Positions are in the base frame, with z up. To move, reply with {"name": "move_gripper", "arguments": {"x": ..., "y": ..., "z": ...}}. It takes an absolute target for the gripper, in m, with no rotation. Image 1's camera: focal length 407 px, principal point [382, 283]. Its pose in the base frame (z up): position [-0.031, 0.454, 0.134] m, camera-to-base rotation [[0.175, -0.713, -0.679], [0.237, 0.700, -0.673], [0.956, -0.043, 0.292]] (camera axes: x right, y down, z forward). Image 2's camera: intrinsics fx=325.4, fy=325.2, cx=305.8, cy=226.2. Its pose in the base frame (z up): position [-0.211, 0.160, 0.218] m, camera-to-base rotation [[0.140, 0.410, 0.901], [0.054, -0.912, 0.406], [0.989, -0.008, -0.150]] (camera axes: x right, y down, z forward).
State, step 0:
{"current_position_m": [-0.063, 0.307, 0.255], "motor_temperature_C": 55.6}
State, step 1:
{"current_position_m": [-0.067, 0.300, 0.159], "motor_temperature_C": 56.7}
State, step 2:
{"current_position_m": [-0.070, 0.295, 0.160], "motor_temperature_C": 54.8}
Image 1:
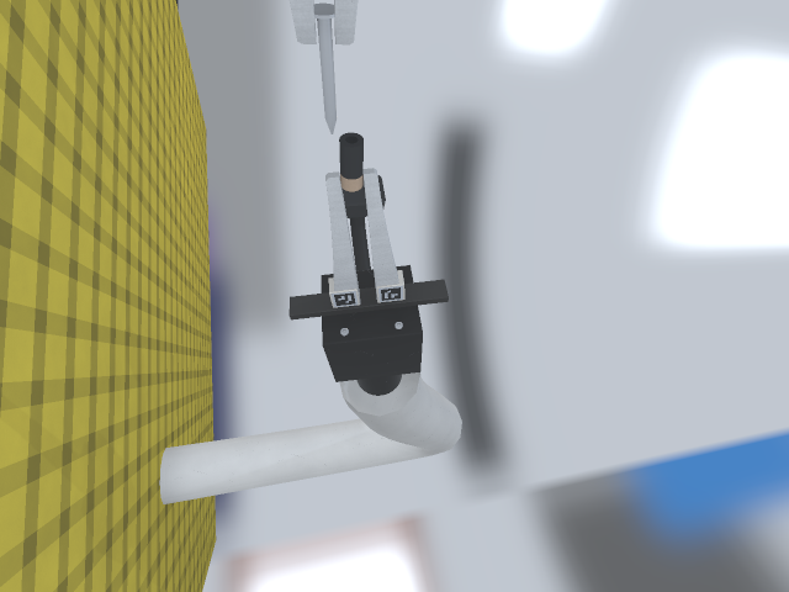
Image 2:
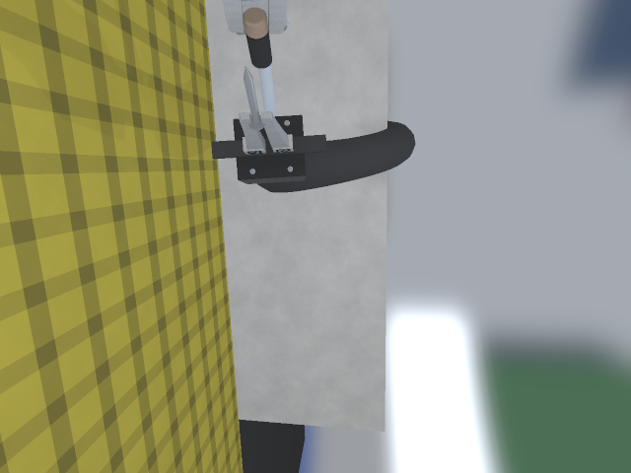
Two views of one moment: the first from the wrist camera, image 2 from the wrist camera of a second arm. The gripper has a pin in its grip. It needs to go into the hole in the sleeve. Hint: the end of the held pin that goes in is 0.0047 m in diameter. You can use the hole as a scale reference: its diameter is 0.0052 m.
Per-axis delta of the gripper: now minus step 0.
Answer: [-0.007, -0.012, -0.095]
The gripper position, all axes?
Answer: [-0.070, 0.295, 0.160]
